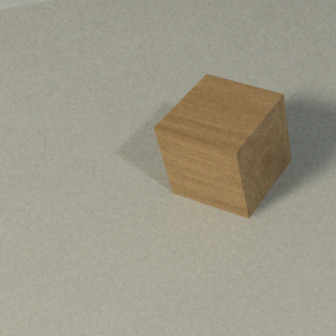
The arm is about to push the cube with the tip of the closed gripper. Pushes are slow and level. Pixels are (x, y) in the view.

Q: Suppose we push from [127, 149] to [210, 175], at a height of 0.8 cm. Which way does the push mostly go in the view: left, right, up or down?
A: right

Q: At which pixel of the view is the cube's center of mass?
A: [227, 144]

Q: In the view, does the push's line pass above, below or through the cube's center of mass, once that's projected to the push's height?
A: Below it

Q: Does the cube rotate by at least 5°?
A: Yes
